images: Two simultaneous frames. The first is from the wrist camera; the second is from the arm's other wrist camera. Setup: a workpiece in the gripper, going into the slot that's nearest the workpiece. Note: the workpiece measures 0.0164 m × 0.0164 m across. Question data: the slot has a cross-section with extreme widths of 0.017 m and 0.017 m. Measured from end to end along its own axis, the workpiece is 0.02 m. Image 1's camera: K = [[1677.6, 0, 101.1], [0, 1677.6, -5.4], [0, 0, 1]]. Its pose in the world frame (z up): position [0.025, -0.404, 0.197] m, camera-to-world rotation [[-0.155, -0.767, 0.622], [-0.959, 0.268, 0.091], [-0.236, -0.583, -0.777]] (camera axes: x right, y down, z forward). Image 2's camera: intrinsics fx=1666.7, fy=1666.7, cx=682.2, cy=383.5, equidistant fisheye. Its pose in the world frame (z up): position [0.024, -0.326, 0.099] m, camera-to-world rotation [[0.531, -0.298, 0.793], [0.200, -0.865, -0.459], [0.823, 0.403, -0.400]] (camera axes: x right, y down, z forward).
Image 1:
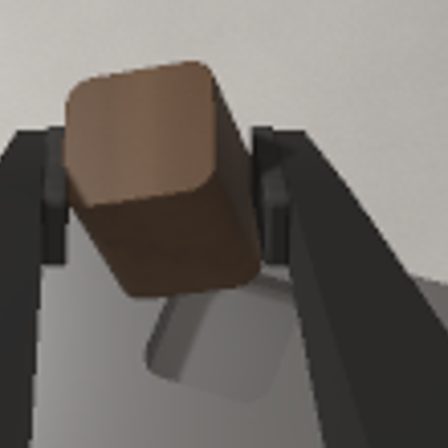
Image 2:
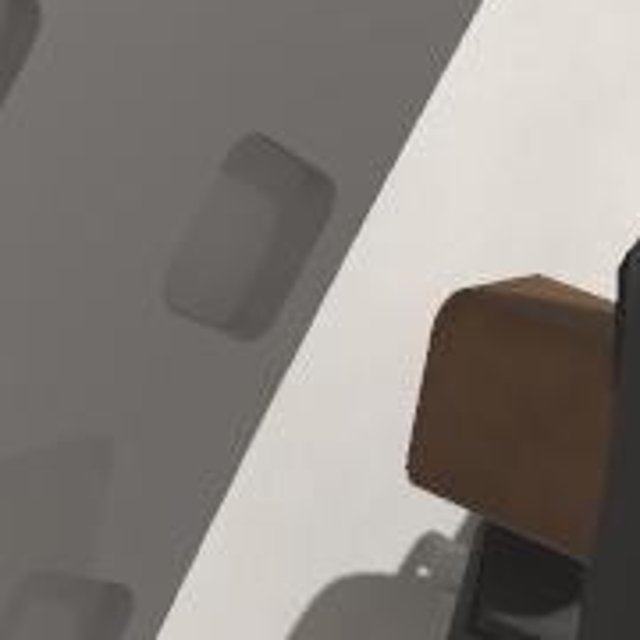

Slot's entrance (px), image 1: (223, 328)
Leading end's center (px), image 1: (190, 229)
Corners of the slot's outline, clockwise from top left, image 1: (185, 252), (309, 286), (262, 409), (136, 369)
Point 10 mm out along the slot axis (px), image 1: (208, 292)
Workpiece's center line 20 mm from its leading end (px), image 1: (138, 133)
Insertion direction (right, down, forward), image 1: [0.24, 0.58, 0.78]
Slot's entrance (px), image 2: (252, 241)
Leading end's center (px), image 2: (478, 378)
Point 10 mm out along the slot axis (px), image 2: (333, 283)
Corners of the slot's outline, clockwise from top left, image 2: (243, 122), (345, 186), (261, 350), (150, 302)
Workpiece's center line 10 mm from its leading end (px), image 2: (583, 420)
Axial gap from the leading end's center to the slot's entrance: 27.0 mm
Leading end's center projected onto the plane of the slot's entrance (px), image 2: (243, 254)
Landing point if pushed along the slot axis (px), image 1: (232, 332)
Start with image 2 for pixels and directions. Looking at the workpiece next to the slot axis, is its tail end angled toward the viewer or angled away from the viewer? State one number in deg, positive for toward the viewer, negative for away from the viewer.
0
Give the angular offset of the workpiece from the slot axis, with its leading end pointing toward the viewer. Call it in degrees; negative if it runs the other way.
0
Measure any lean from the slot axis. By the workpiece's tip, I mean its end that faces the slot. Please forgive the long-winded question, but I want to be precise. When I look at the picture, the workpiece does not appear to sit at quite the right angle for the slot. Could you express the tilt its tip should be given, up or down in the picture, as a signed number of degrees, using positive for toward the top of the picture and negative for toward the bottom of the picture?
+5°
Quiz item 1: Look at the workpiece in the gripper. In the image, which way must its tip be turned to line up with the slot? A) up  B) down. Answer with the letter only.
A
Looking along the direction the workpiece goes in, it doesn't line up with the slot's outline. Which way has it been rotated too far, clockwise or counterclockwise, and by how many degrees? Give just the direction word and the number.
counterclockwise 23
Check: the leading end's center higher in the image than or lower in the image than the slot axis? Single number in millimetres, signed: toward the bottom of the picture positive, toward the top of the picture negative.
1.4
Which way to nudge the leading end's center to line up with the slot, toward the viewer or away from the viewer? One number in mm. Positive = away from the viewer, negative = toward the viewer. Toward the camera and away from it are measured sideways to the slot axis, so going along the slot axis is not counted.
0.2
